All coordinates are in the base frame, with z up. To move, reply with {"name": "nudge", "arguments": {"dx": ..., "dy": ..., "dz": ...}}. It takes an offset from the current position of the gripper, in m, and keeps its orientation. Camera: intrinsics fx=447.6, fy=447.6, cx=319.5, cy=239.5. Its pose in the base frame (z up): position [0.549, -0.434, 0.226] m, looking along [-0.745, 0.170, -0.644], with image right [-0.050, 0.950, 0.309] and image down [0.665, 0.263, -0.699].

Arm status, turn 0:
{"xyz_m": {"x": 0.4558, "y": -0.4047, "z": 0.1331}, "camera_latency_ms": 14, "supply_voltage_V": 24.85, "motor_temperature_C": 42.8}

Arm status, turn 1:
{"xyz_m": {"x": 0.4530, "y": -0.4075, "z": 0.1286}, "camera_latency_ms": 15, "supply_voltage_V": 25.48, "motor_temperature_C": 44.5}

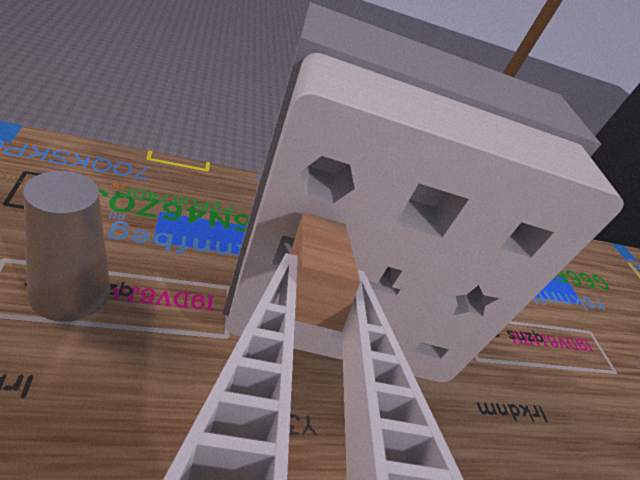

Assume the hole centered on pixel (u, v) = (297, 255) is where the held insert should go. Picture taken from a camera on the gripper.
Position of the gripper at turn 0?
{"x": 0.4558, "y": -0.4047, "z": 0.1331}
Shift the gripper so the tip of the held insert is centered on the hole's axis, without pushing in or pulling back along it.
{"name": "nudge", "arguments": {"dx": 0.0000, "dy": -0.0038, "dz": -0.0176}}
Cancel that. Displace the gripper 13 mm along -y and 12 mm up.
{"name": "nudge", "arguments": {"dx": 0.0000, "dy": -0.0130, "dz": 0.0120}}
